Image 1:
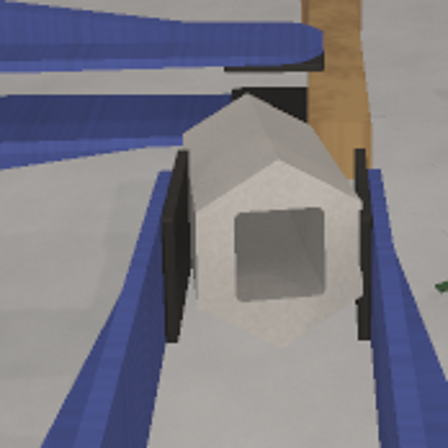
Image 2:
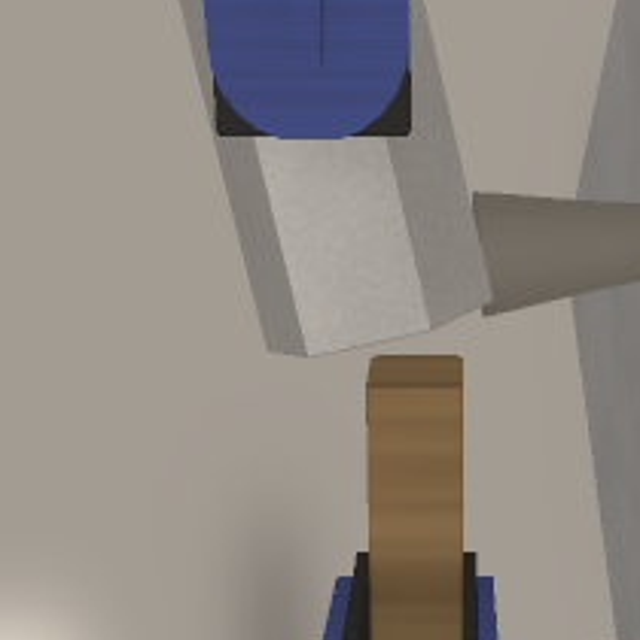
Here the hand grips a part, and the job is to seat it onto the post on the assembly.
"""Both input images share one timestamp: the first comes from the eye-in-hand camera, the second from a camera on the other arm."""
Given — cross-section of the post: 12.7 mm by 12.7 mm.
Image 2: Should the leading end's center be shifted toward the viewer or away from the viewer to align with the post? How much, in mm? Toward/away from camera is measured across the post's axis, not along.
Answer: Away, 17 mm
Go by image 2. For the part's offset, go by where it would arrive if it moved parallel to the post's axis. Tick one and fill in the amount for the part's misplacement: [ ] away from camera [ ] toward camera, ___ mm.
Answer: Toward camera, 17 mm
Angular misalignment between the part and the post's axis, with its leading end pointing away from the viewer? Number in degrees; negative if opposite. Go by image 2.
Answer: -9.5
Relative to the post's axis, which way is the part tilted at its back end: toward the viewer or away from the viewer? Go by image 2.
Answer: Away
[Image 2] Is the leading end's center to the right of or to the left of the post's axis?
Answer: Left
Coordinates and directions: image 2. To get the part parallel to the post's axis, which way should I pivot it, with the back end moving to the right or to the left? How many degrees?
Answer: Right, 12.6 degrees
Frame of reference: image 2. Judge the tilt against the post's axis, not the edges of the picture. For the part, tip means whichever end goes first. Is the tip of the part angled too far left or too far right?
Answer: Too far right
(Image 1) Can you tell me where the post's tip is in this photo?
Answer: [340, 151]
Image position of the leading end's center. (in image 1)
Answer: [248, 165]
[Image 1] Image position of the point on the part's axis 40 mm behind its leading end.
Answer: [272, 233]
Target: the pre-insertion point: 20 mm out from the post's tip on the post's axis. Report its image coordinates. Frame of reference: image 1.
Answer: [343, 203]
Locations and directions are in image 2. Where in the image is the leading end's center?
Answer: [379, 327]
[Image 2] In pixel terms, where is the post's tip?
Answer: [415, 371]
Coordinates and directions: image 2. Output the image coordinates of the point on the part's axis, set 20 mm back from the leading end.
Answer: [340, 164]
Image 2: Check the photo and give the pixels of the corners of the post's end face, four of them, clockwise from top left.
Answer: [371, 355], [462, 355], [462, 388], [365, 388]
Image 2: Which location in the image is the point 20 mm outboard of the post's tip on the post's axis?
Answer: [414, 227]
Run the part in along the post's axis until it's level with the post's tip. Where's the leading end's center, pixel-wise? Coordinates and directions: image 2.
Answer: [381, 420]
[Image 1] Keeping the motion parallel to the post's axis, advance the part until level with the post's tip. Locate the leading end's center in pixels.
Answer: [251, 136]
